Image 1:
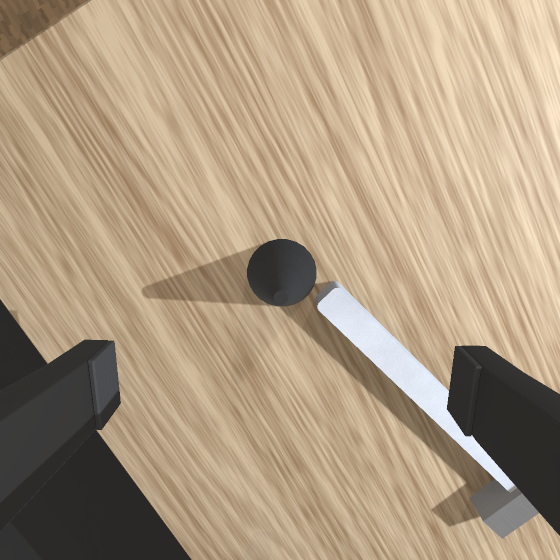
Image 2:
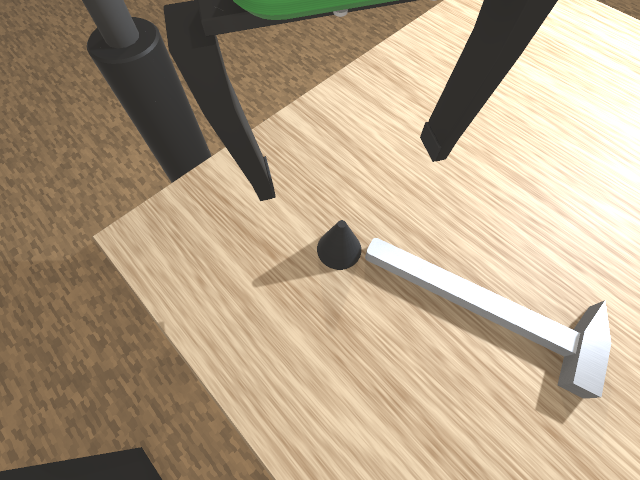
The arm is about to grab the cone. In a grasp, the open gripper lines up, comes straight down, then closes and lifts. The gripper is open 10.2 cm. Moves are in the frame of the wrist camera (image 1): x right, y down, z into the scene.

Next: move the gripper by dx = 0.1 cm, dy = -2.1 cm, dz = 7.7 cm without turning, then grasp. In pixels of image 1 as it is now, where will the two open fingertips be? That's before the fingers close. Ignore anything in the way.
[182, 295] and [387, 298]

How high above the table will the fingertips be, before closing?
4.6 cm

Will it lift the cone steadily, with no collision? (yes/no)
yes
